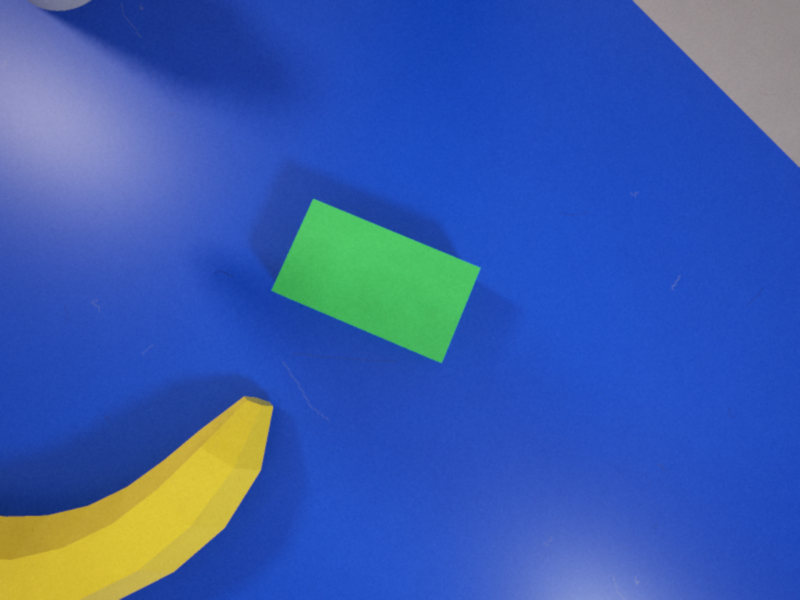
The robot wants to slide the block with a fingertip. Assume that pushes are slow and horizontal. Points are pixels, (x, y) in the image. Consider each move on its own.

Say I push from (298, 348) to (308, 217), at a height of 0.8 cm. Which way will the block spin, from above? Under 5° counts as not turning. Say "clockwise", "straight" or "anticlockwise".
clockwise

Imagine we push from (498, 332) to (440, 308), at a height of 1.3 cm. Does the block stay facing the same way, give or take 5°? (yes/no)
yes

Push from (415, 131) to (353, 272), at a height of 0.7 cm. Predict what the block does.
It slides, and turns counterclockwise by about 30° (seen from above).
